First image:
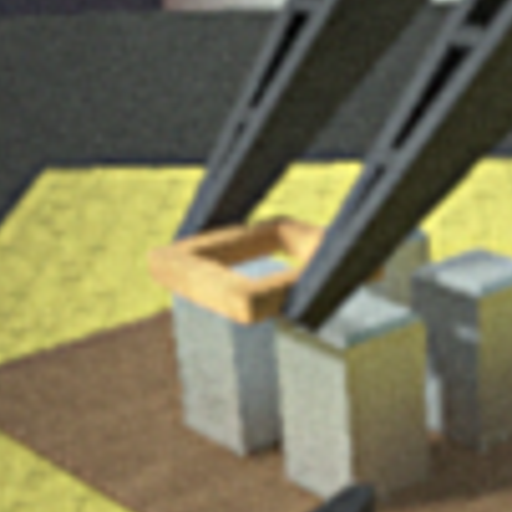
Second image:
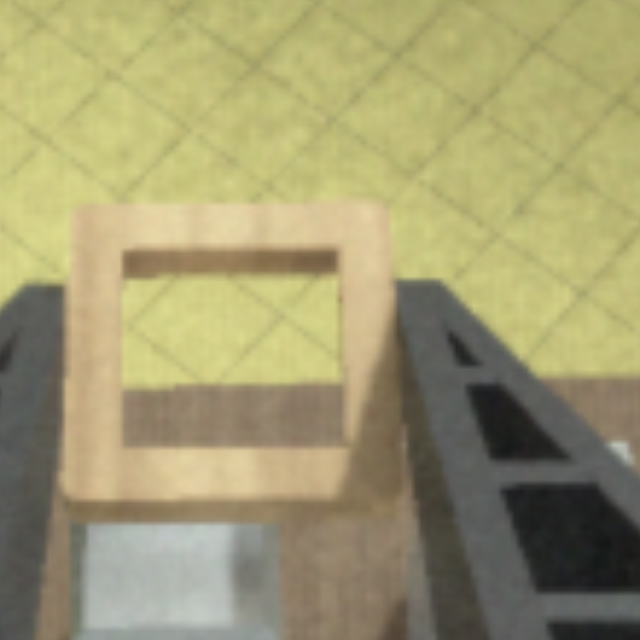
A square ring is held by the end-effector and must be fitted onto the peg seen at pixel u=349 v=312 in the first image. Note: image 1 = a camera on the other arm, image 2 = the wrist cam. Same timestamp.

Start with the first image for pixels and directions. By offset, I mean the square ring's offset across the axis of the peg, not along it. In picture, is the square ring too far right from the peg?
No
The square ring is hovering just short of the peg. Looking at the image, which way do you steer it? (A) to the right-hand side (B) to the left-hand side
A
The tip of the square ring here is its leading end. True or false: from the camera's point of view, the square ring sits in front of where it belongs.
True
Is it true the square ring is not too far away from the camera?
Yes
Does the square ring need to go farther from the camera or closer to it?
Farther from the camera, by 2.9 mm.
